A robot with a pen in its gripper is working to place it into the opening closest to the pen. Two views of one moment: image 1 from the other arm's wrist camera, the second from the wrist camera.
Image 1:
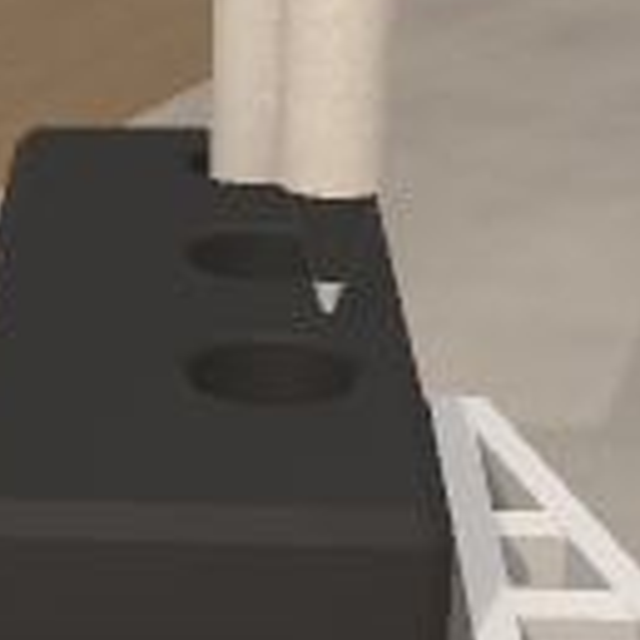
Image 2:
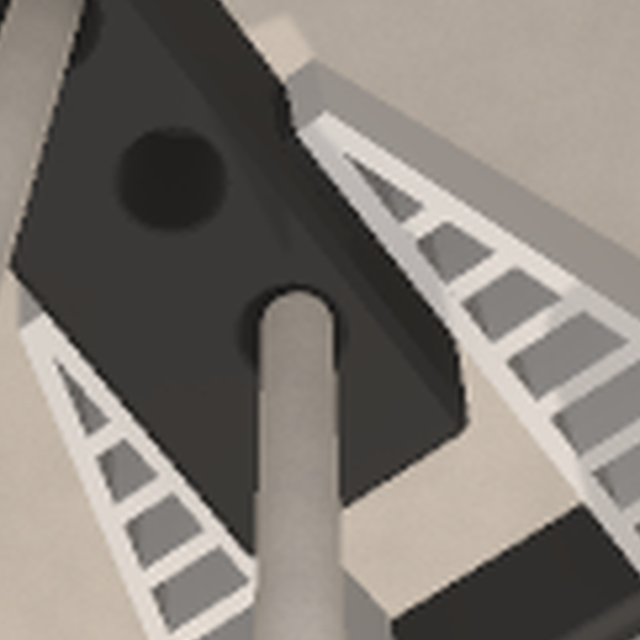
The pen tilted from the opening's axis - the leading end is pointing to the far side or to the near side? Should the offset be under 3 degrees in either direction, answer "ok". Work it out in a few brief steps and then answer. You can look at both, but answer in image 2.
Leading end at (297, 293)
50 mm back along its center line: (298, 501)
If it were straight, that would be at (298, 501)
The difference has a component of 0.0 px to the near side
At about 10.08 px/mm, that's 0.0 / 10.08 = 0.0 mm
Its tail end leans asin(0.0 / 50) = 0° that way
Final answer: ok

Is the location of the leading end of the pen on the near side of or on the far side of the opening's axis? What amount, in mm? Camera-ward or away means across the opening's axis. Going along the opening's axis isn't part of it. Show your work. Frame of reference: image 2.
Image 2: leading end at (297, 293), opening at (291, 334)
Image 1: leading end at (327, 309), opening at (271, 367)
Let g be the gap along the axis, d the offset away from image 2's camera, and s the offset to the right in image 2
s ≈ 0.6 mm
In image 2 it looks -4.4 mm out along the axis: 0.38 g + 0.92 d = -4.4
In image 1 it looks 3.9 mm out along the axis: 0.92 g - 0.33 d - 0.22 s = 3.9
Solving: g = 2.3 mm, d = -5.7 mm
Final answer: near side, 5.7 mm
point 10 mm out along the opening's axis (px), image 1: (275, 222)
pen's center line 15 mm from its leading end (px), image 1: (335, 94)
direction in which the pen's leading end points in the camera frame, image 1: [0.01, 0.95, 0.31]
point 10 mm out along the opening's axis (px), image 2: (291, 370)
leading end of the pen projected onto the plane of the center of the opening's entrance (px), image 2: (297, 285)
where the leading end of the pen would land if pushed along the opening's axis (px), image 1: (326, 343)
